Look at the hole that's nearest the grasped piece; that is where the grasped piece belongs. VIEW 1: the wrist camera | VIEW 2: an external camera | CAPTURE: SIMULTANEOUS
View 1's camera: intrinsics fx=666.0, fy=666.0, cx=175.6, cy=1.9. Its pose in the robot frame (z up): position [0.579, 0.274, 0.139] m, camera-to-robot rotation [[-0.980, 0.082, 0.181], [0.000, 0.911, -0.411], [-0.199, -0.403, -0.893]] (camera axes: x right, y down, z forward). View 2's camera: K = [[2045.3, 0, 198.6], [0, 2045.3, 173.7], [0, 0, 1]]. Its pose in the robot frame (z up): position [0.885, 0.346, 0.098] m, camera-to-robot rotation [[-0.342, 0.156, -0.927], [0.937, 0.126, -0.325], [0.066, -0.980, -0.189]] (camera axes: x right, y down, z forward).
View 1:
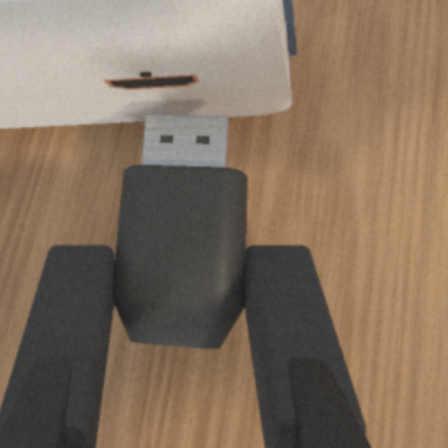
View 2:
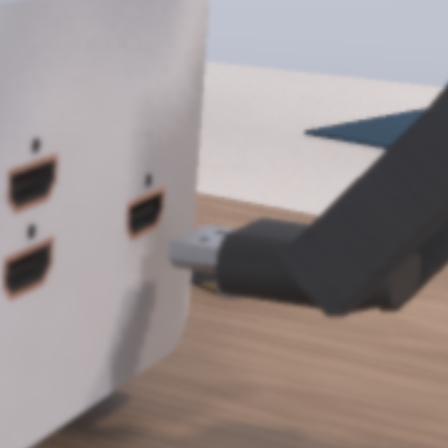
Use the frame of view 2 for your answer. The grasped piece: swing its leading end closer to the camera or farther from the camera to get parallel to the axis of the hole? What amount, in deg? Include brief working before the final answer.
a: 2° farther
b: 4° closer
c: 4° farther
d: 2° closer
Leading end at [186, 246]
30 mm back along its center line: [373, 274]
If it were straight, that would be at [377, 274]
The difference has a component of 3.2 px closer to the camera
At about 1.62 px/mm, that's 3.2 / 1.62 = 2.0 mm
Its tail end leans asin(2.0 / 30) = 4° that way, so its leading end points farther from the camera
=> b

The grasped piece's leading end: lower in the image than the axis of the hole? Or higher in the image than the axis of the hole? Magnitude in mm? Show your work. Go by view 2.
Leading end at [186, 246], hole at [145, 213]
Gap along the axis ≈ 5.1 mm
Pushed straight in, it lands at [155, 242]
Its miss has a component of 26.6 px down in the image
Scale that way ≈ 6.61 px/mm
Offset = 26.6 / 6.61 = 4.0 mm
=> Lower, 4.0 mm

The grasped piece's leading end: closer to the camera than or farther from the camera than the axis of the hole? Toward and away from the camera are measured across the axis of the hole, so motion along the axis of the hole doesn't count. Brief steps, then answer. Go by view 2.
View 2: leading end at [186, 246], hole at [145, 213]
View 1: leading end at [188, 118], hole at [153, 82]
Let g be the gap along the axis, d the offset away from view 2's camera, and s the offset downward in view 2
s ≈ 4.0 mm
In view 2 it looks 6.9 mm out along the axis: 0.94 g + 0.35 d = 6.9
In view 1 it looks 6.2 mm across the axis (right is positive): 1.0 d = 6.2
Solving: g = 5.0 mm, d = 6.2 mm
=> Farther
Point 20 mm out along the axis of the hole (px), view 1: [151, 204]
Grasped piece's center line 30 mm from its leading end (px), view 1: [177, 308]
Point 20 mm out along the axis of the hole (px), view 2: [271, 232]
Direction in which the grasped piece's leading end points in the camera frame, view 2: [-0.91, -0.12, 0.39]
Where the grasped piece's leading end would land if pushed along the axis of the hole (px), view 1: [188, 89]
